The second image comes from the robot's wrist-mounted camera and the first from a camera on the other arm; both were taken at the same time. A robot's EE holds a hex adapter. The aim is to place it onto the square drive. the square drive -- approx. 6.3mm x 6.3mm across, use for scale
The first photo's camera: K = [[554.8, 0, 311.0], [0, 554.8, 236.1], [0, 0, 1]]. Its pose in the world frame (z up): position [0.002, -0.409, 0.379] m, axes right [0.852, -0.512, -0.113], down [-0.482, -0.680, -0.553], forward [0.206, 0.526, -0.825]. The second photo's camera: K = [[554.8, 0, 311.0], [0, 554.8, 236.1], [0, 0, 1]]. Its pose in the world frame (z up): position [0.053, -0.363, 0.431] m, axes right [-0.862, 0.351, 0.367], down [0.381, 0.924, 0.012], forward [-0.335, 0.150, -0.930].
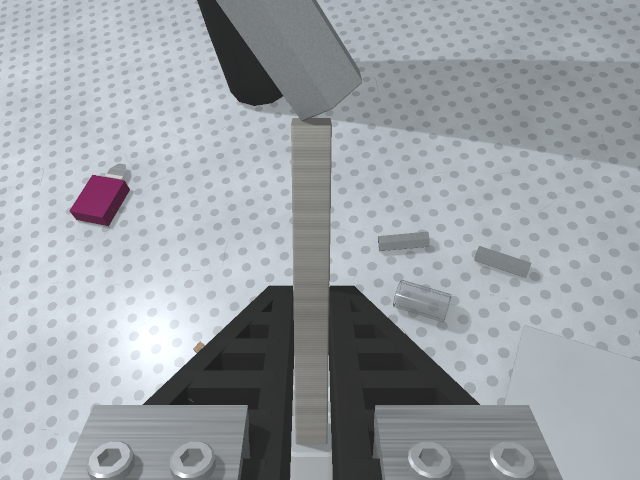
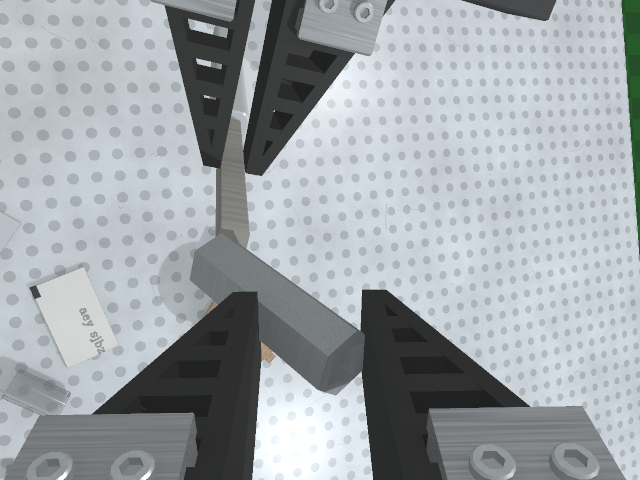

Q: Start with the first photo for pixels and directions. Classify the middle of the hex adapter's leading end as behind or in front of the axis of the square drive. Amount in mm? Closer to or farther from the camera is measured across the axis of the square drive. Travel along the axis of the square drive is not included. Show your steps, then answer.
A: The first photo: leading end at [331, 96], square drive at [311, 121]
The second photo: leading end at [214, 261], square drive at [232, 243]
Let g be the gap along the axis, d the offset away from the first photo's camera, and s the offset to the right in the first photo
s ≈ 3.2 mm
In the first photo it looks 4.0 mm out along the axis: 0.98 g + 0.18 d = 4.0
In the second photo it looks 3.6 mm out along the axis: 0.56 g + 0.81 d - 0.2 s = 3.6
Solving: g = 3.6 mm, d = 2.8 mm
Final answer: 2.8 mm behind
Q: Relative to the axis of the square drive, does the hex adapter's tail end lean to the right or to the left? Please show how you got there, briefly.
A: Leading end at [331, 96]
10 mm back along its center line: [296, 43]
If it were straight, that would be at [332, 30]
The difference has a component of 35.9 px to the left
At about 6.47 px/mm, that's 35.9 / 6.47 = 5.5 mm
Its tail end leans asin(5.5 / 10) = 33° that way, so its leading end points to the right
Final answer: left
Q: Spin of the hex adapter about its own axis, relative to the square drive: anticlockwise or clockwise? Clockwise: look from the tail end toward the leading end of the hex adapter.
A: clockwise
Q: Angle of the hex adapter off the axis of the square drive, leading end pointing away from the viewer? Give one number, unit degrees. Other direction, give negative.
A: 10
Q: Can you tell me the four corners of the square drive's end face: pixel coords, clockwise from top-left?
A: [292, 118], [330, 118], [332, 125], [290, 125]
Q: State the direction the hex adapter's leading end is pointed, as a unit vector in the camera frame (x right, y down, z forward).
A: [0.56, 0.71, 0.43]
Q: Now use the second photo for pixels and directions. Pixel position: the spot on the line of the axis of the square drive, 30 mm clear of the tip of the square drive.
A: [235, 343]
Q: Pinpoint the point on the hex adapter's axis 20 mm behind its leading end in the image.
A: [276, 309]
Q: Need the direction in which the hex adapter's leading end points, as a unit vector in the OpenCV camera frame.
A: [-0.68, -0.42, 0.60]
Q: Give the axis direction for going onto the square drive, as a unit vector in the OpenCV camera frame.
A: [-0.14, -0.55, 0.83]
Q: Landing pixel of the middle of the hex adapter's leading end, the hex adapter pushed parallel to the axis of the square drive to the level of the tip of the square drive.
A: [214, 251]
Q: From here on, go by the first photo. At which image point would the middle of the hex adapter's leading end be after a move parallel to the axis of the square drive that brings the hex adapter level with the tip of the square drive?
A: [331, 118]
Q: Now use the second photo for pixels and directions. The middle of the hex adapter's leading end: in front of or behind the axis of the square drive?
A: behind
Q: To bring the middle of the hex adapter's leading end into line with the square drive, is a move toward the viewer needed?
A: yes
